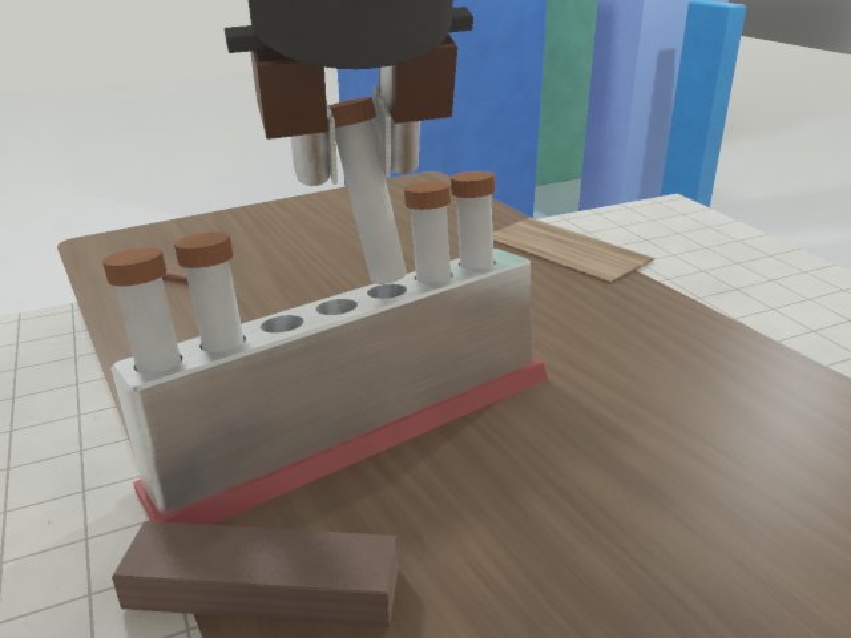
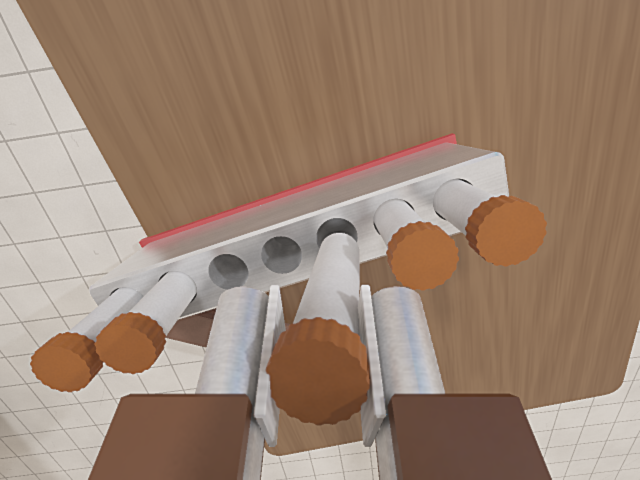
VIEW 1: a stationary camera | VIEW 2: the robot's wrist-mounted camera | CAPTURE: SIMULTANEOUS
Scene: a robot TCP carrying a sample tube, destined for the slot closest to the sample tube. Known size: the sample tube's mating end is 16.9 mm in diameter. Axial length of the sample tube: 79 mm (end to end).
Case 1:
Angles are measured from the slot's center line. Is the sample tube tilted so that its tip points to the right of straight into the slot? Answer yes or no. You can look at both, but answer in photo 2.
yes
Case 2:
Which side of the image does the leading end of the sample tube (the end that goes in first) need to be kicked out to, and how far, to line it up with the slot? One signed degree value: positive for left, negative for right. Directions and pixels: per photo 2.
6°
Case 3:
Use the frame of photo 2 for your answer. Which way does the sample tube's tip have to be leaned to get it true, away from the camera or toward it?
Toward
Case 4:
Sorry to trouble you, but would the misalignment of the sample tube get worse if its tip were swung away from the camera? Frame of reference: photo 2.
Yes
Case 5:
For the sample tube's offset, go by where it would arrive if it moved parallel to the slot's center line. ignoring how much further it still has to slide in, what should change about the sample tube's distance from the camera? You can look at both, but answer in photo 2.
make it closer
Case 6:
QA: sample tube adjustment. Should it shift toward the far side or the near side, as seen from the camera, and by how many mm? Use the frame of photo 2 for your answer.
Near side, 3.4 mm
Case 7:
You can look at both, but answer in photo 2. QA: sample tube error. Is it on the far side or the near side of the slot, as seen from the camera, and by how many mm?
Far side, 3.4 mm
